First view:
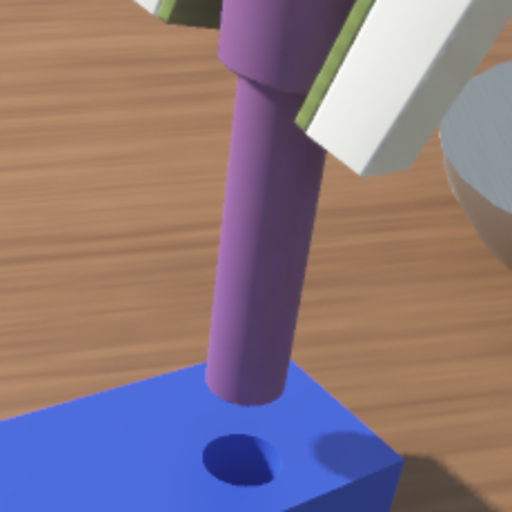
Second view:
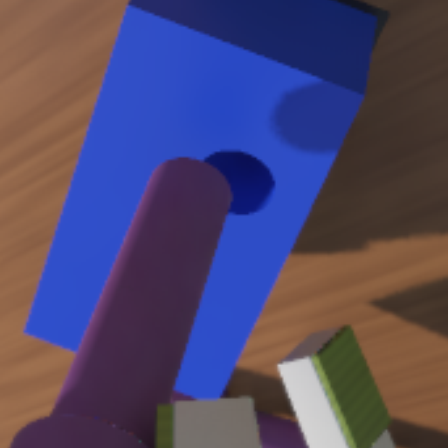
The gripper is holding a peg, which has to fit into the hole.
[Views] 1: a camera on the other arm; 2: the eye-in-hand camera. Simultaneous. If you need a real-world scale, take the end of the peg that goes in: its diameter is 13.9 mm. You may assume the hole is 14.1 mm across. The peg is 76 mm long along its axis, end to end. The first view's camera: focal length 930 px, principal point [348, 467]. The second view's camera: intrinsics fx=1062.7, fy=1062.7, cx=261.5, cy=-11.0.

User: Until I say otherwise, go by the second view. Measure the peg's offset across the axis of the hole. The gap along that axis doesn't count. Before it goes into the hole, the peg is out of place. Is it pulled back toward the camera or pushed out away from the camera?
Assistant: Pulled back

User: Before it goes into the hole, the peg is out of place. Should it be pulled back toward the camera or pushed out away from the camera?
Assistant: Pushed out

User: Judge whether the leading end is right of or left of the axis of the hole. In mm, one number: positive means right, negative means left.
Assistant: -6.8

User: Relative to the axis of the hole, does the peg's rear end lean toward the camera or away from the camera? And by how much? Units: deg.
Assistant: 0°

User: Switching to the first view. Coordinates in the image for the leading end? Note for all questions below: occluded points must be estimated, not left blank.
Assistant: [245, 385]

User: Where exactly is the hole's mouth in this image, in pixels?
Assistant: [242, 459]

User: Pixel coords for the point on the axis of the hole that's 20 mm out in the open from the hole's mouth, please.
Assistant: [256, 365]

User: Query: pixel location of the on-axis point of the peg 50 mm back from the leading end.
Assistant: [286, 97]

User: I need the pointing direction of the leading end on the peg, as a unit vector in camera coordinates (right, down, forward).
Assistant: [-0.19, 0.75, 0.63]

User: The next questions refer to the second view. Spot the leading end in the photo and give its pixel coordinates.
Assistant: [191, 188]

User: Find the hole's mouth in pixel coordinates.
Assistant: [235, 183]

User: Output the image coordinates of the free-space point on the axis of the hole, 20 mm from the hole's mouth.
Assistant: [211, 261]

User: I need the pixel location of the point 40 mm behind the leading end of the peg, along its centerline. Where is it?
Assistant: [122, 378]

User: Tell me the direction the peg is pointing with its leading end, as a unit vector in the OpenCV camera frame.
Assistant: [0.17, -0.47, 0.87]

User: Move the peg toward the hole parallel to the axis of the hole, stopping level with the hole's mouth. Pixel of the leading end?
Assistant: [204, 151]

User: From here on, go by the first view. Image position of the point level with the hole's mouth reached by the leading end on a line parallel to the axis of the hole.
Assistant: [238, 430]
